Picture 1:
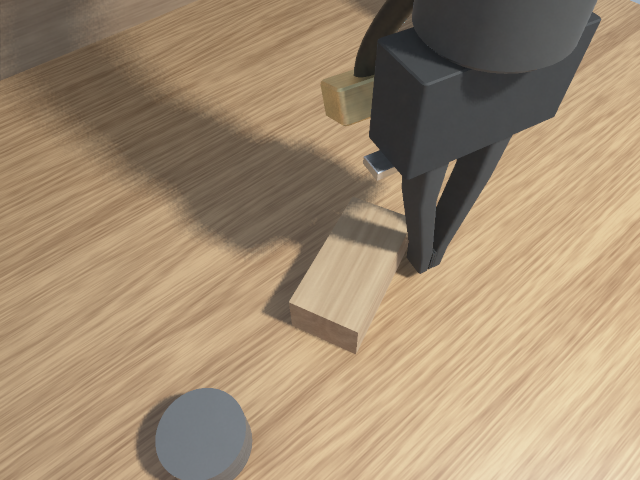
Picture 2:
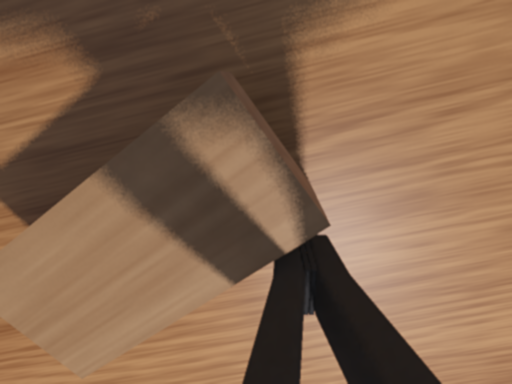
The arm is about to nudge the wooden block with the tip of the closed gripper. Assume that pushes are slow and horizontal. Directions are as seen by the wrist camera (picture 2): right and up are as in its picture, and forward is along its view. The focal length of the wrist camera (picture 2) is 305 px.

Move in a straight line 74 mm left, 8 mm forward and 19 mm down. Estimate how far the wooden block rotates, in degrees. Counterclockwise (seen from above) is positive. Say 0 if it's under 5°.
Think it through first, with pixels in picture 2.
The push goes from [301, 255] to [108, 300].
In picture 2, it goes mostly left.
The center of mass is at [155, 228]. Projected to the push's height, it's at [158, 223].
The push's line passes below the center of mass.
Pushing left, below the center of mass, turns it clockwise.
Answer: -14

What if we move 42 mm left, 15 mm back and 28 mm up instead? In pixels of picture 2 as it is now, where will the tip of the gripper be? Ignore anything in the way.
[174, 176]

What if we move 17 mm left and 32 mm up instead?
[255, 167]
